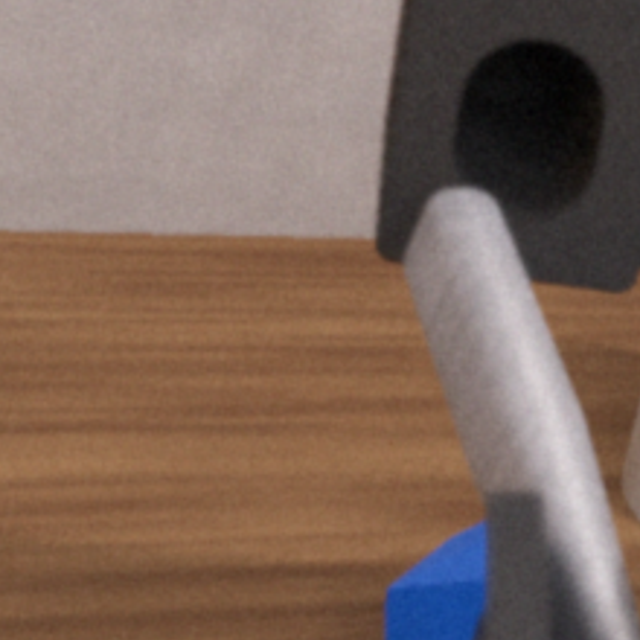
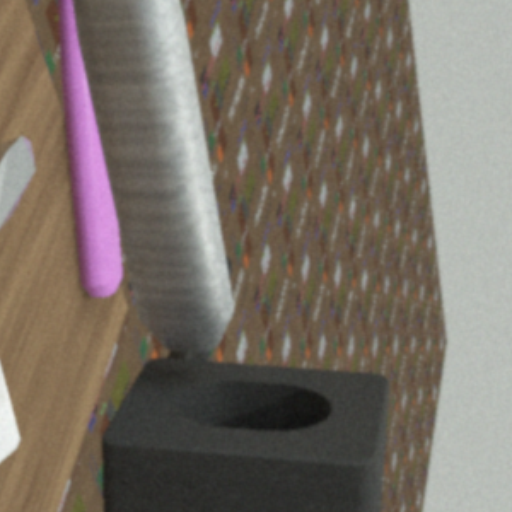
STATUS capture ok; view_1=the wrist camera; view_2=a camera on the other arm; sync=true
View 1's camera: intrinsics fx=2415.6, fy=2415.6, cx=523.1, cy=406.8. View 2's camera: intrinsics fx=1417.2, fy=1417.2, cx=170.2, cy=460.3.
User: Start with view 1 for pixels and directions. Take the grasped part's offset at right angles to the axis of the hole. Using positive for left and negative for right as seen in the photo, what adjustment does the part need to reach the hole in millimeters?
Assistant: -8.1 mm
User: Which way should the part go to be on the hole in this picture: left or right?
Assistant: right
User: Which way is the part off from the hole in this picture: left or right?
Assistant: left
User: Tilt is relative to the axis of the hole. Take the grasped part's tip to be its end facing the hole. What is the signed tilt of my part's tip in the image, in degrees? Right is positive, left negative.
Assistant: -10°
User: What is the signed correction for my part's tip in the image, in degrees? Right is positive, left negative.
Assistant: 10°
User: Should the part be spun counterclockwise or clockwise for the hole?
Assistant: Counterclockwise
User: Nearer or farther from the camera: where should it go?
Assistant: nearer
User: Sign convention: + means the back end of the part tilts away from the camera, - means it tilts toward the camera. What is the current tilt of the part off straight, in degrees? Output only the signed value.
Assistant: +10
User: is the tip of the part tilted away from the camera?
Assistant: no
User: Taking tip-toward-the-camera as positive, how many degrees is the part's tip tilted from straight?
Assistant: 10 degrees
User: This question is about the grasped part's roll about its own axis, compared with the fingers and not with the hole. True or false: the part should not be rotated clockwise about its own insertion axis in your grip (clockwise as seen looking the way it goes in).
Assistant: True
